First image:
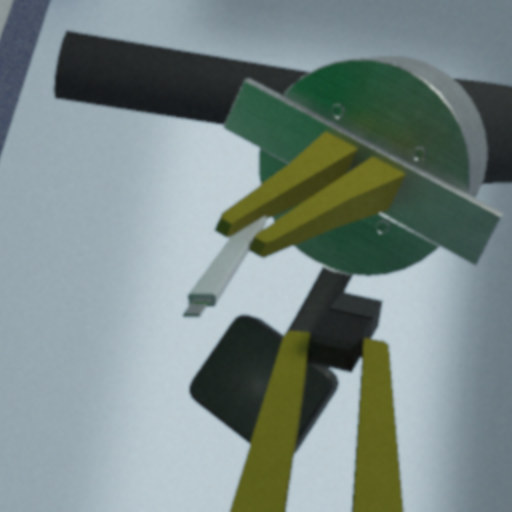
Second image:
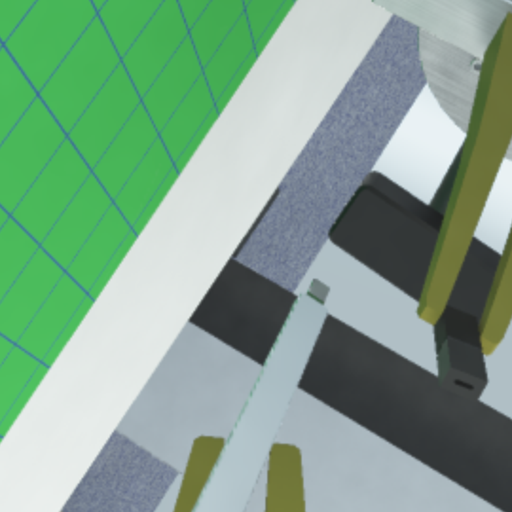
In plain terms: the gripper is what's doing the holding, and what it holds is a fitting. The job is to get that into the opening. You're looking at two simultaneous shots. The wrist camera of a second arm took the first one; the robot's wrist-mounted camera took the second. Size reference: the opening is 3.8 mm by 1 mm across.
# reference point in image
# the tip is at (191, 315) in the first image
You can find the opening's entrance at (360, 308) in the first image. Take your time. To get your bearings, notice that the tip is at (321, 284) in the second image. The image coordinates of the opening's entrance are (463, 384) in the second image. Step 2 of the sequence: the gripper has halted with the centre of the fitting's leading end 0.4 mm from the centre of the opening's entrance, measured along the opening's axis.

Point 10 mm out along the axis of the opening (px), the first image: (371, 293)
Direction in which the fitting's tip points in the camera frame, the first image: [-0.05, 0.08, -1.00]
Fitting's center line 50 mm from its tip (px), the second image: (251, 438)
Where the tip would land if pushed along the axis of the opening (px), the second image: (321, 283)
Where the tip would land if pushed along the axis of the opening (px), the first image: (190, 316)
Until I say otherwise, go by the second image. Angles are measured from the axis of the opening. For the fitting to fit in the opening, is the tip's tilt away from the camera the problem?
Yes
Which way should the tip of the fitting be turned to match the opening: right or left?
Left
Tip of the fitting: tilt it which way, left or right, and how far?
8° to the left
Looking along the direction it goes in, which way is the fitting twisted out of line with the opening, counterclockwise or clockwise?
It's twisted 9° clockwise out of line.
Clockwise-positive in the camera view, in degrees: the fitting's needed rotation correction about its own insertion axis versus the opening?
-9°
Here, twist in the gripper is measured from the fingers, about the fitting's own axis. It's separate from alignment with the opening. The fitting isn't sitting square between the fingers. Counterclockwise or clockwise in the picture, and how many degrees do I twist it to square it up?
Counterclockwise, 26°
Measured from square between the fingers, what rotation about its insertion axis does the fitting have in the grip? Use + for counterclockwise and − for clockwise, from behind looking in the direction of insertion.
-26°
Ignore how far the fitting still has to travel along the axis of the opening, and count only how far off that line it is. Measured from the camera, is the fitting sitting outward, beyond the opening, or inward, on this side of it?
Inward
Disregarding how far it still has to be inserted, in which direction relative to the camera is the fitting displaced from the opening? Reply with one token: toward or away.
toward
